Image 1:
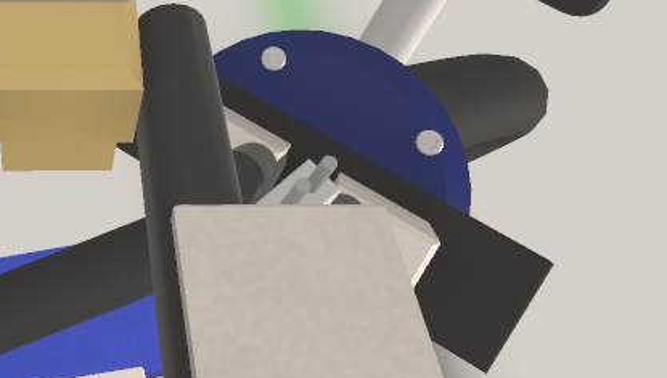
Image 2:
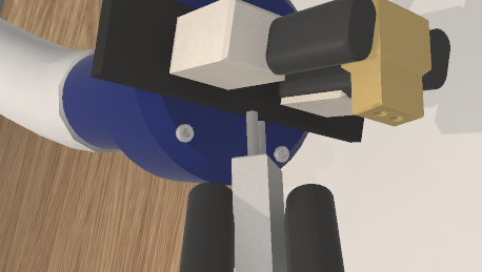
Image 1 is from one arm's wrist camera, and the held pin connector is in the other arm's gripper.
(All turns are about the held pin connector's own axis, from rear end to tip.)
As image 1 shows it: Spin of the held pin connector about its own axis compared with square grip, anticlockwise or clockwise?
Clockwise
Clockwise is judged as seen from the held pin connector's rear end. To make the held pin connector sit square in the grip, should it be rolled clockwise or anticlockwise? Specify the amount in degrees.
17 degrees clockwise
